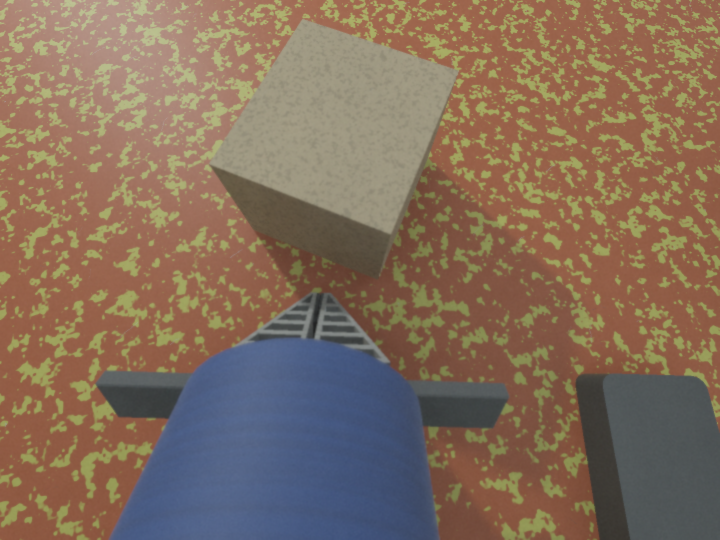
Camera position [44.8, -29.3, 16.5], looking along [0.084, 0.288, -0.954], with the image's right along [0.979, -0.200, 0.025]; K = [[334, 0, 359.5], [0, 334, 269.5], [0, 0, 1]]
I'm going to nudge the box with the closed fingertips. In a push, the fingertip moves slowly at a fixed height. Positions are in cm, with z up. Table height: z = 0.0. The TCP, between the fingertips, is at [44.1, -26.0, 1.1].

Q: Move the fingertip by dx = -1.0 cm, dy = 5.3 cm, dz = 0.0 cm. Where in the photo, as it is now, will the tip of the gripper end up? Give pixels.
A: [285, 208]

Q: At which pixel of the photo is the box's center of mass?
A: [343, 160]

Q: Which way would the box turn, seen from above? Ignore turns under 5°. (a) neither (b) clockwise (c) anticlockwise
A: b
